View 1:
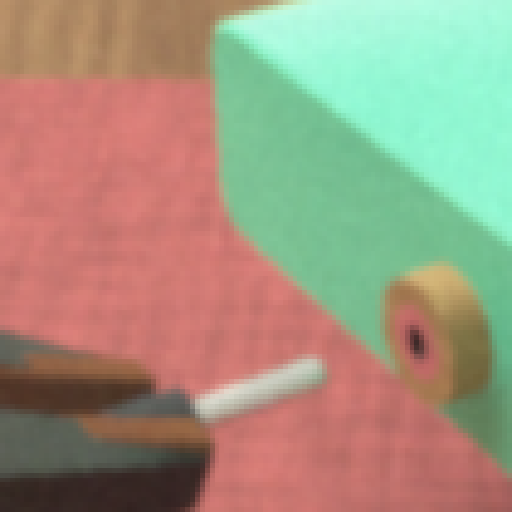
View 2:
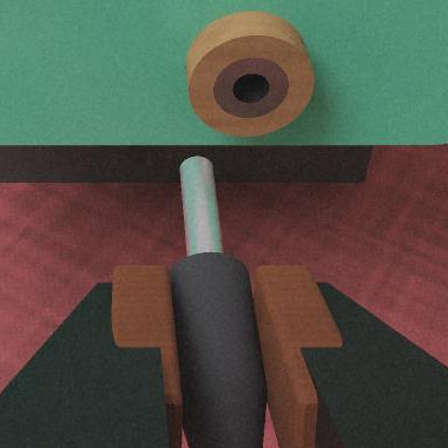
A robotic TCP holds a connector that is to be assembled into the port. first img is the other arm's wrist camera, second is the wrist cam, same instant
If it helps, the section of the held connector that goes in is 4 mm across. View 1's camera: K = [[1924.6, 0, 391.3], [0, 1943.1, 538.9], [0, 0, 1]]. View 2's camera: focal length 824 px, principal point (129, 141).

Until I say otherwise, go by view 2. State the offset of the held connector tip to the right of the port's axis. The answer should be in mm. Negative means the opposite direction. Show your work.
Tip at (195, 165), port at (250, 88)
Gap along the axis ≈ 9.1 mm
Pushed straight in, it lands at (191, 119)
Its miss has a component of 63.1 px left
Scale that way ≈ 7.86 px/mm
Offset = 63.1 / 7.86 = 8.0 mm
Answer: -8.0

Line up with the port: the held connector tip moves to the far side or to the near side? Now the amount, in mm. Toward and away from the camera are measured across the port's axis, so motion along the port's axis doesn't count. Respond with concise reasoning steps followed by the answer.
View 2: tip at (195, 165), port at (250, 88)
View 1: tip at (320, 372), port at (417, 343)
Let g be the gap along the axis, d the offset away from view 2's camera, and s the offset to the right in view 2
s ≈ -8.0 mm
In view 2 it looks 7.9 mm out along the axis: 0.6 g + 0.8 d + 0.05 s = 7.9
In view 1 it looks 12.1 mm out along the axis: 0.89 g + 0.21 d - 0.4 s = 12.1
Solving: g = 9.2 mm, d = 3.5 mm
Answer: 3.5 mm to the near side

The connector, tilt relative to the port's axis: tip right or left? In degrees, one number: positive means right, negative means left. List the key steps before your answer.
Tip at (195, 165)
30 mm back along its center line: (218, 378)
If it were straight, that would be at (215, 377)
The difference has a component of 2.9 px right
At about 10.69 px/mm, that's 2.9 / 10.69 = 0.3 mm
Its tail end leans asin(0.3 / 30) = 1° that way, so its tip points left
Answer: -1

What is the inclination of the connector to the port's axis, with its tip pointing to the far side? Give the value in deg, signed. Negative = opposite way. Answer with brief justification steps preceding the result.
Tip at (195, 165)
30 mm back along its center line: (218, 378)
If it were straight, that would be at (215, 377)
The difference has a component of 1.4 px to the far side
At about 6.25 px/mm, that's 1.4 / 6.25 = 0.2 mm
Its tail end leans asin(0.2 / 30) = 0° that way
Answer: 0
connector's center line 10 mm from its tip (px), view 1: (248, 399)
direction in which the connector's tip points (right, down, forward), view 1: [0.84, -0.35, 0.42]
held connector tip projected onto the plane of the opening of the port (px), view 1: (384, 349)
